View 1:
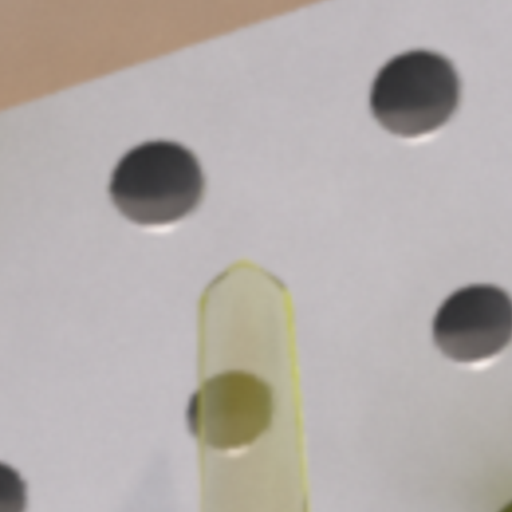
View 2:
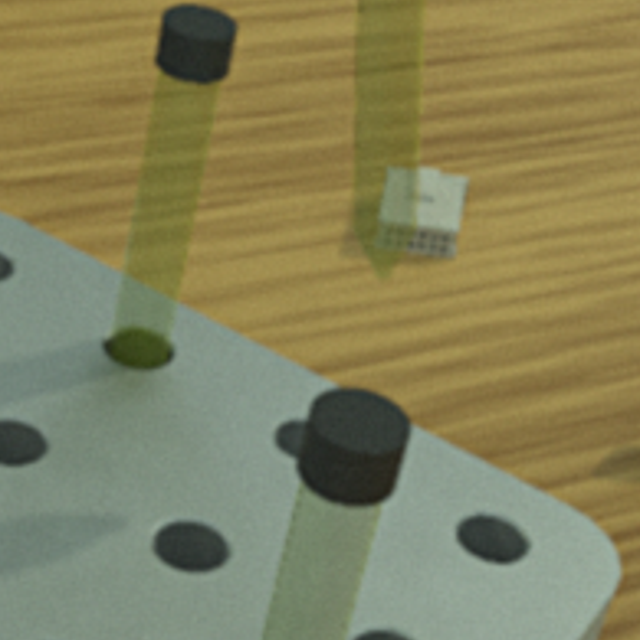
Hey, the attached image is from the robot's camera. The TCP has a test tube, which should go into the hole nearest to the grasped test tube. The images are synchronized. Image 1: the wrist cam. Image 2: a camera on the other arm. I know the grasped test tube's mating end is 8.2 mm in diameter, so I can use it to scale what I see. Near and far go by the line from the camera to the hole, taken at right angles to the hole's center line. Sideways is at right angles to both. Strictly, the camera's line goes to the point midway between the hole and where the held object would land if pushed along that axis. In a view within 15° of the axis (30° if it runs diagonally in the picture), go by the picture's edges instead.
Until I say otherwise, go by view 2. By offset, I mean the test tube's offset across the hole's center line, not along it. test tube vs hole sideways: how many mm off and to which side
4.3 mm, right
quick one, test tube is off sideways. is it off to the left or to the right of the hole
to the right
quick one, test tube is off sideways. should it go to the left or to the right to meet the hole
to the left
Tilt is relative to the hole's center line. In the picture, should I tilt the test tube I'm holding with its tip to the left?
Yes
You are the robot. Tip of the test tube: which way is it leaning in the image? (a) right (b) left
a
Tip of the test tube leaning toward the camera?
Yes
